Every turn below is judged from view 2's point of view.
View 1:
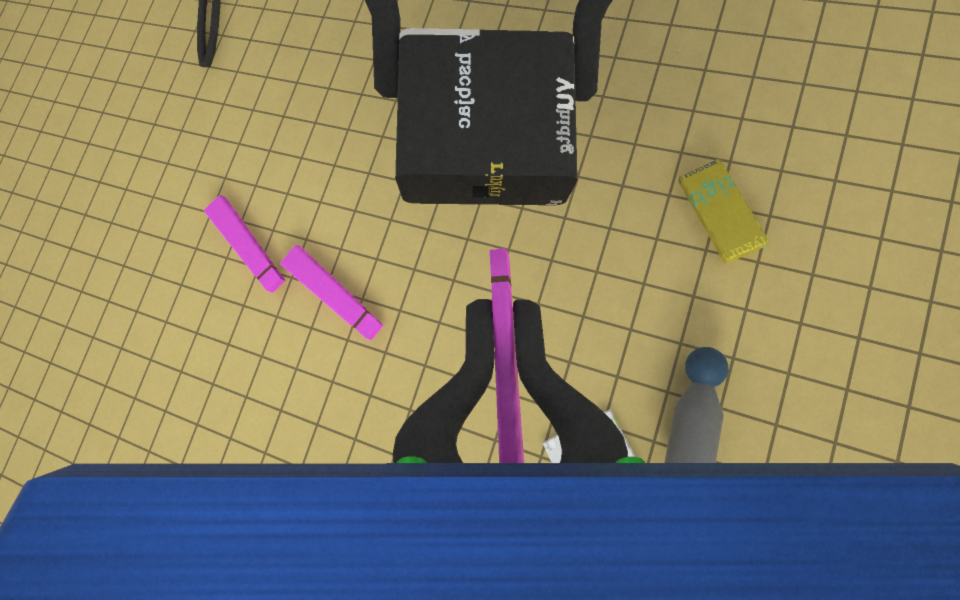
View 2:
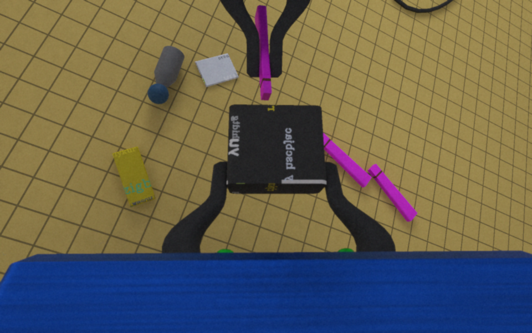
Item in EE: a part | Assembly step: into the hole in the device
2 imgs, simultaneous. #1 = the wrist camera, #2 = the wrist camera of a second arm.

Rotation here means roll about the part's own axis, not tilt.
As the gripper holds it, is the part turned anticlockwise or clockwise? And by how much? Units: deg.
clockwise, 10 degrees
